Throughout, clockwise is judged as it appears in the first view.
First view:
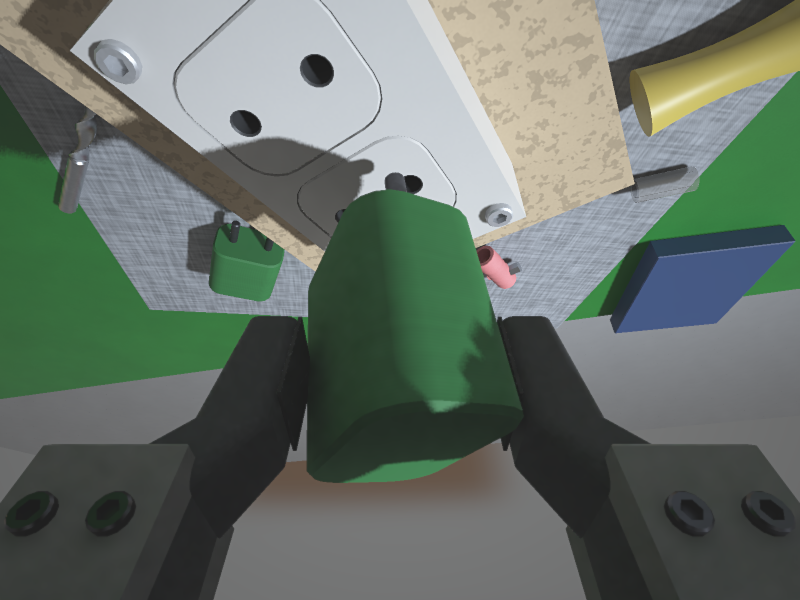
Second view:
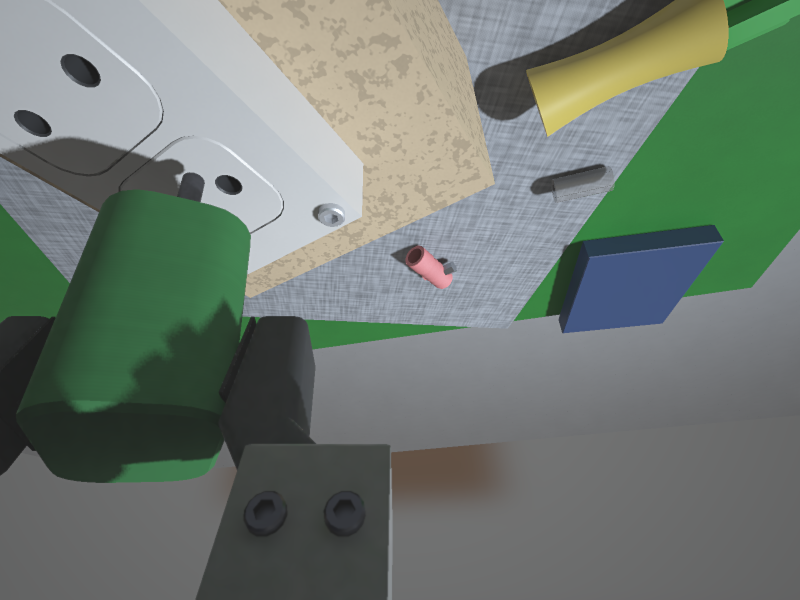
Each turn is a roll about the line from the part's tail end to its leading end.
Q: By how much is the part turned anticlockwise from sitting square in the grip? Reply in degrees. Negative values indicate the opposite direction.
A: -25

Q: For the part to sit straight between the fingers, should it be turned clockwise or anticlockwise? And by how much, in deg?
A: anticlockwise, 25 degrees
